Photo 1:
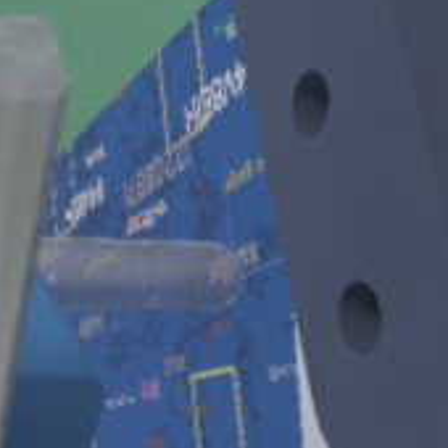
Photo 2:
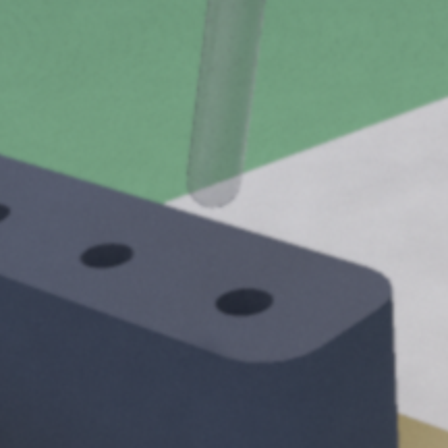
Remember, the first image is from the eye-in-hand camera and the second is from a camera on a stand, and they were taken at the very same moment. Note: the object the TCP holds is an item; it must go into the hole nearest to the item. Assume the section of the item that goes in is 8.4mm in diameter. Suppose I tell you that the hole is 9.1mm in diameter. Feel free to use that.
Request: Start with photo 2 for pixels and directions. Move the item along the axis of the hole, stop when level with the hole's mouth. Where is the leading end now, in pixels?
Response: (217,293)
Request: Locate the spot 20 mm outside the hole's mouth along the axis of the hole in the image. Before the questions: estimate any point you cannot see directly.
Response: (234,186)
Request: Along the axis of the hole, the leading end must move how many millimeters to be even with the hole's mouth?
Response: 15.2 mm
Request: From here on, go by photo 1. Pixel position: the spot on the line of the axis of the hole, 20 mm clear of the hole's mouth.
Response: (204,320)
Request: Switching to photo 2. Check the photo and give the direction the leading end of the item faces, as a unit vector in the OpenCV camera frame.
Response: [-0.07, 0.92, 0.38]
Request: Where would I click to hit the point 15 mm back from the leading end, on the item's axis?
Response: (222,111)
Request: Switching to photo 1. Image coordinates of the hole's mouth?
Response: (359,317)
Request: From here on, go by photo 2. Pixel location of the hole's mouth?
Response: (244,302)
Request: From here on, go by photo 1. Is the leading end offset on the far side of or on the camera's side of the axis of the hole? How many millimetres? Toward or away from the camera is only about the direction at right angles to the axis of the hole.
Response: 1.6 mm to the far side
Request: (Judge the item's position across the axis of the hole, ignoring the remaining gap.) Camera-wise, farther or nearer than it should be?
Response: Farther
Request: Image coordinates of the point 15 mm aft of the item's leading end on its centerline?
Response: (131,275)
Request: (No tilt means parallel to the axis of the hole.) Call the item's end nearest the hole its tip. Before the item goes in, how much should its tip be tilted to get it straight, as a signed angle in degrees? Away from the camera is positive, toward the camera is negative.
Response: -14°
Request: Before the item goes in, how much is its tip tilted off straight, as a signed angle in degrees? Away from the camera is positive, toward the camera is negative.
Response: +14°
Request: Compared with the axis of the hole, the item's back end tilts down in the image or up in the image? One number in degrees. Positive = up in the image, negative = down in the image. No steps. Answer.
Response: 1
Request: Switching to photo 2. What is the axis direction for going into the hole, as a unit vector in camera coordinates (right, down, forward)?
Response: [0.14, 0.86, 0.49]
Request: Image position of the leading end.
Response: (210,206)
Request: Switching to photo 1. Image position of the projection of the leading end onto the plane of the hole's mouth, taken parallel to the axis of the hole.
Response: (349,275)
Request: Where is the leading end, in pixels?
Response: (234,277)
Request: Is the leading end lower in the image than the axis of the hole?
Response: No
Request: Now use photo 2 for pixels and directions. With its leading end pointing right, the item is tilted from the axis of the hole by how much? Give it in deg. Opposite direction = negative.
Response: -12
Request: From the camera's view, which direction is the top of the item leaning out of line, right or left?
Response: Right
